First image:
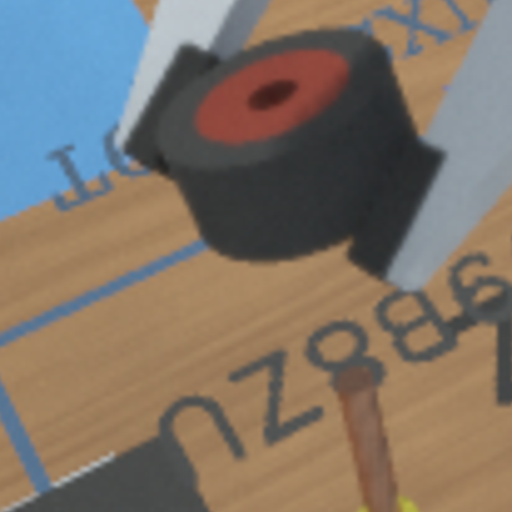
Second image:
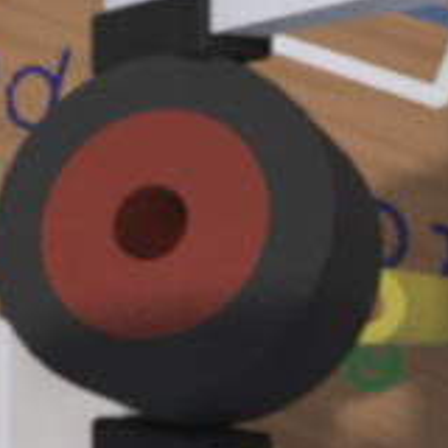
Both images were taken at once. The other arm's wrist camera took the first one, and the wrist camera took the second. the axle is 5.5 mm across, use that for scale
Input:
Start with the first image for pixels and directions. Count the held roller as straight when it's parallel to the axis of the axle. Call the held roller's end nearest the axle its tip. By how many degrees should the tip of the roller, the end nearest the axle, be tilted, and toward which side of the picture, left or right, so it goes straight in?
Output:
9° to the left

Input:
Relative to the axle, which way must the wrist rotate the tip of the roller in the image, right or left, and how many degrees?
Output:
Left, 9 degrees

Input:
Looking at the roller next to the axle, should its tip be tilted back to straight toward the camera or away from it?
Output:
Its tip should be tilted back away from the camera.

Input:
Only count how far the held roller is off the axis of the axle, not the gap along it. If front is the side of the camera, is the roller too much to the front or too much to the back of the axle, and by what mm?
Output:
Too much to the back, 3.7 mm.

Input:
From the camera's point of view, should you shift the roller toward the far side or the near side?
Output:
The near side

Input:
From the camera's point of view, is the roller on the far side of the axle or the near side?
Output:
The far side
